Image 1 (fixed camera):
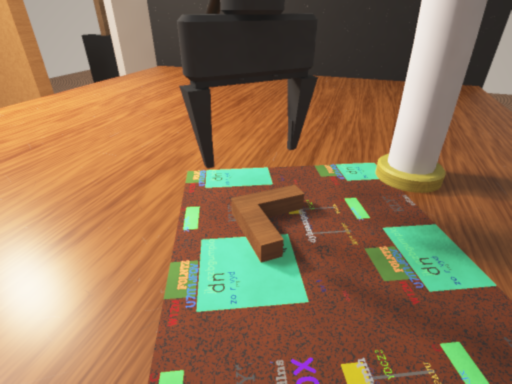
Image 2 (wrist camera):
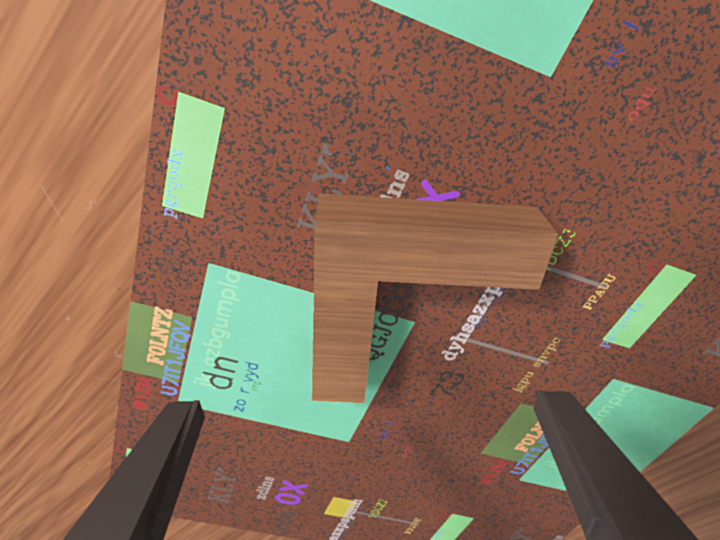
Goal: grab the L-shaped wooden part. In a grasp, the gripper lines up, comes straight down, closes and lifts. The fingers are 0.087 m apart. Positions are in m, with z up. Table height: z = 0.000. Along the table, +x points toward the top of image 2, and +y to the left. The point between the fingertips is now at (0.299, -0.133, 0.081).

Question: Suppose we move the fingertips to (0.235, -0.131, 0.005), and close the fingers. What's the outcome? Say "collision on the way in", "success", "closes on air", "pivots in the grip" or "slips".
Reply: success

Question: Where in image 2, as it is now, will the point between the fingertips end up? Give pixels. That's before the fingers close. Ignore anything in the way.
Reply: (359, 370)
